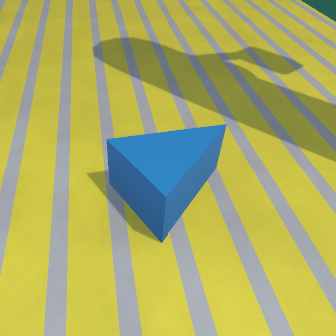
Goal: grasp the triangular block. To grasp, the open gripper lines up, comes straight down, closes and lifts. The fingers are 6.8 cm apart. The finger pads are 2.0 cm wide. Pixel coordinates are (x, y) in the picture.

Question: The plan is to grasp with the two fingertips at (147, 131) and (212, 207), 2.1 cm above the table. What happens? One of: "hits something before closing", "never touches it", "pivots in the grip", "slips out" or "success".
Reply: success
